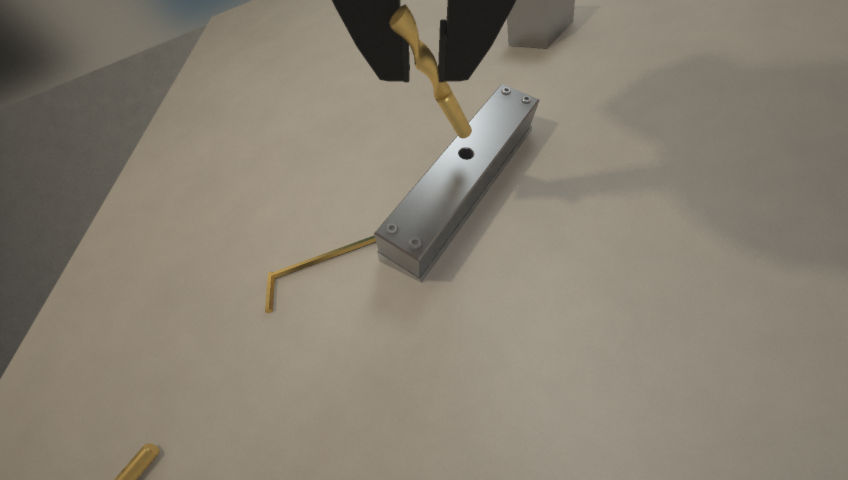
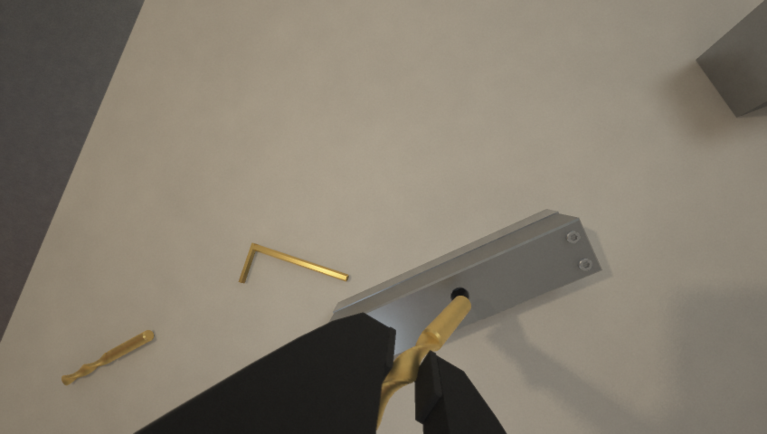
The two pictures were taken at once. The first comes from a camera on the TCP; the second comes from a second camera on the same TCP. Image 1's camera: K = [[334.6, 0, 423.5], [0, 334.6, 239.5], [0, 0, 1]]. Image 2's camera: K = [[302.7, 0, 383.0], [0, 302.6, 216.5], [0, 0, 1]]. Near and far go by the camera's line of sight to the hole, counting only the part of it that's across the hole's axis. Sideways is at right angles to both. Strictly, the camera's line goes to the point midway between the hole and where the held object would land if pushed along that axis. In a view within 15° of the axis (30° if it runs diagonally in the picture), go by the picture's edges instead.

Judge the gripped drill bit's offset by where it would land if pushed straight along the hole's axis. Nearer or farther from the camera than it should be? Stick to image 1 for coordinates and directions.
farther
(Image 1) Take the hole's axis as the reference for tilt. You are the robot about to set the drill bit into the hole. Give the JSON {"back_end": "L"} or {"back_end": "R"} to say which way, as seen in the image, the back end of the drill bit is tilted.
{"back_end": "L"}
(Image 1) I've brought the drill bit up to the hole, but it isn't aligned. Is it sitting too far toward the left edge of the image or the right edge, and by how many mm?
The left edge, 2 mm
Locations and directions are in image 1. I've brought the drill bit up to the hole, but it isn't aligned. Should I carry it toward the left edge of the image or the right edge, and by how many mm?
The right edge, 2 mm
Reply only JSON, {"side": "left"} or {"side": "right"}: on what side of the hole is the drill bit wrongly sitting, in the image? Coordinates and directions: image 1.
{"side": "left"}
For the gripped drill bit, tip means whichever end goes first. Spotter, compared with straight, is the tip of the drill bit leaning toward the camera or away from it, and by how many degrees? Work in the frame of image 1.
Away from the camera, 19°
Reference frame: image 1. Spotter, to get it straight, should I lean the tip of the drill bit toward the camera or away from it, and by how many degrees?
Toward the camera, 19°
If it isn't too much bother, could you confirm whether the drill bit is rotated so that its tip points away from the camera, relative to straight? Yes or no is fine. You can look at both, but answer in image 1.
Yes
